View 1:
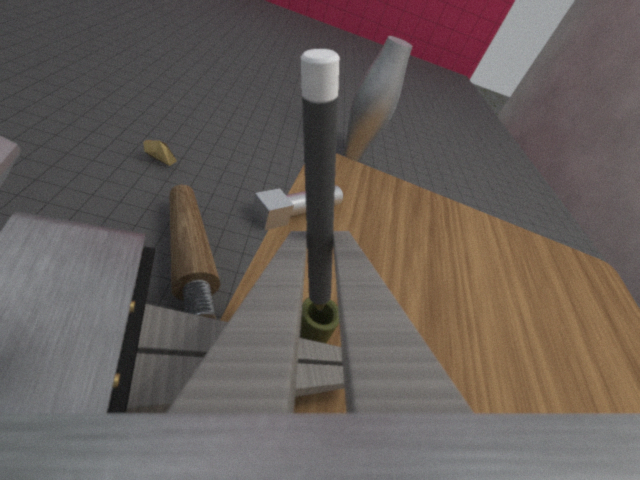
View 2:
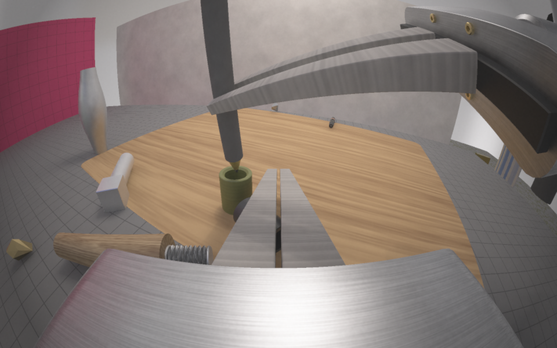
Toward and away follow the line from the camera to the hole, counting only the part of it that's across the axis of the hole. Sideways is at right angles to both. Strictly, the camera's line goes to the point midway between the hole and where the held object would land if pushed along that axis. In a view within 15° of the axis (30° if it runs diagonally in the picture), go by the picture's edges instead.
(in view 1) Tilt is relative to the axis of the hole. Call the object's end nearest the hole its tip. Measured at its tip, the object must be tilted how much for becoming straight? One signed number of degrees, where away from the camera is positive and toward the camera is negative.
-7°

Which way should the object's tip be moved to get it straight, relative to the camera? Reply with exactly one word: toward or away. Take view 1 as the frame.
toward

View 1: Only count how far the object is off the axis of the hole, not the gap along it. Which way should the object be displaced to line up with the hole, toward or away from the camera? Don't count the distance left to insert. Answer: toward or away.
away

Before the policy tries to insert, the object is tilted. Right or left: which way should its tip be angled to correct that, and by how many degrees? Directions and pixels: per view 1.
Left, 16 degrees

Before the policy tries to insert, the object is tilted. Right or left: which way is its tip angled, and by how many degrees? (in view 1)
Right, 16 degrees
